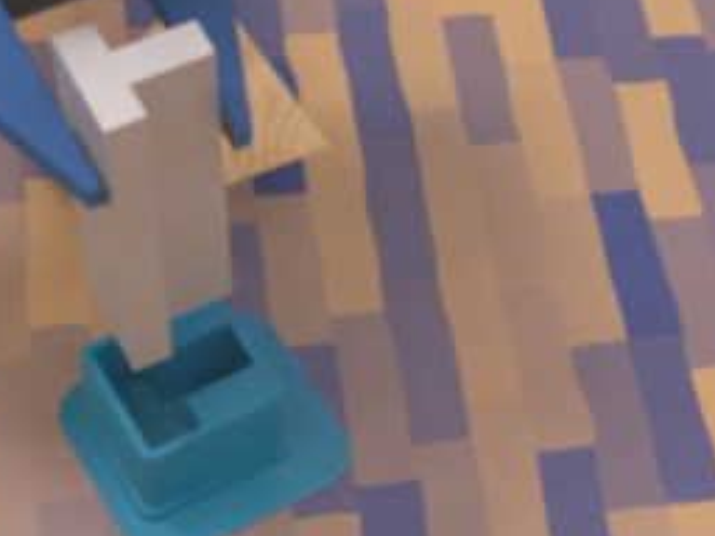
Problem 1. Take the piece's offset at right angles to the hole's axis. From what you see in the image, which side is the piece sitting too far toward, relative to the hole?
The left

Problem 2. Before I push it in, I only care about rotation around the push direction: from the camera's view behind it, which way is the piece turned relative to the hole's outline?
Clockwise

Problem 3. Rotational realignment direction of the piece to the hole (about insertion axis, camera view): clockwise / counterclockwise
counterclockwise

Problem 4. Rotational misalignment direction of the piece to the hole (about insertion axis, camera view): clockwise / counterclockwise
clockwise

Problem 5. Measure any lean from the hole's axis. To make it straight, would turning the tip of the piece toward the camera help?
Yes

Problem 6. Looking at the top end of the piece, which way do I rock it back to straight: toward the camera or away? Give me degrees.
Away from the camera, 2°

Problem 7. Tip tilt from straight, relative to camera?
2° away from the camera.

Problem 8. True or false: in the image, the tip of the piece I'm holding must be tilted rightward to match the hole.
False

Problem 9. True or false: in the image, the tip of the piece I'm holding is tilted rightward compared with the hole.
True

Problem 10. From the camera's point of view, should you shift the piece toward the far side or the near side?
The near side
